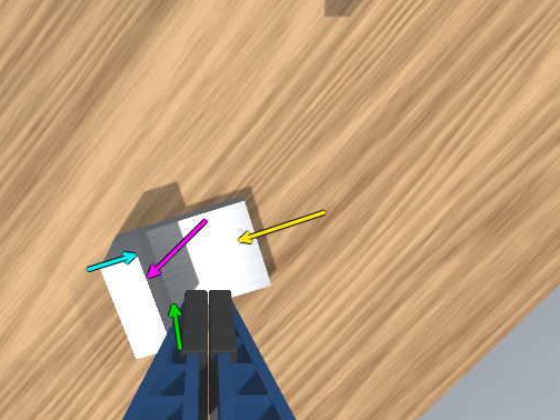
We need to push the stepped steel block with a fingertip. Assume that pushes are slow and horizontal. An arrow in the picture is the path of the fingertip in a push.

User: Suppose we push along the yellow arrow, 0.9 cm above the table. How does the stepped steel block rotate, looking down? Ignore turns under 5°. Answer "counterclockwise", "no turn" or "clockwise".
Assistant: no turn
